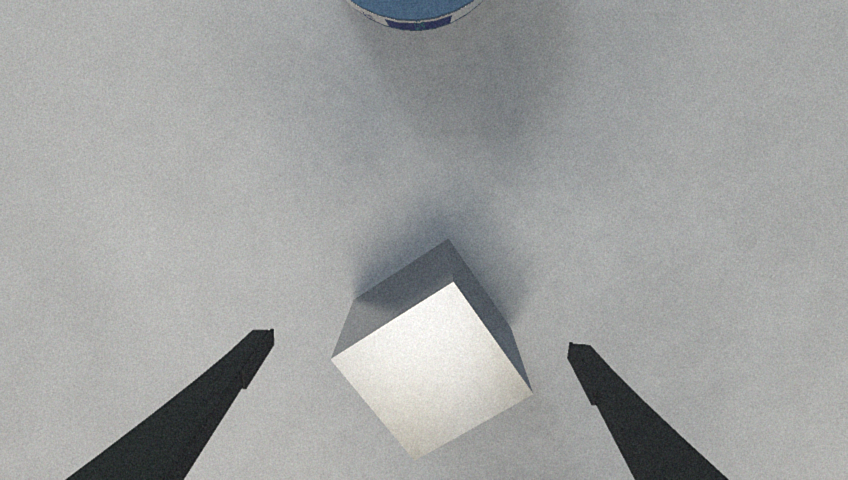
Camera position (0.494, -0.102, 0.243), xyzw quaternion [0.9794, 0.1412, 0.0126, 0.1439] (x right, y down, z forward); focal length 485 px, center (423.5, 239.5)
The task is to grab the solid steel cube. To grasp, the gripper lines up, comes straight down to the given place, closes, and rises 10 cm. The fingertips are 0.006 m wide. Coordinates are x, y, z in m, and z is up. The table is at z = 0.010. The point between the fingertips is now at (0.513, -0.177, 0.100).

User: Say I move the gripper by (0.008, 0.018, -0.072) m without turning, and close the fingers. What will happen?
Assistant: The fingers miss it, and close on air.

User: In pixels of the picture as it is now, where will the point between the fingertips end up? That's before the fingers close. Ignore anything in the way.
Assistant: (450, 237)

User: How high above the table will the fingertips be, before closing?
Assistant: 0.018 m
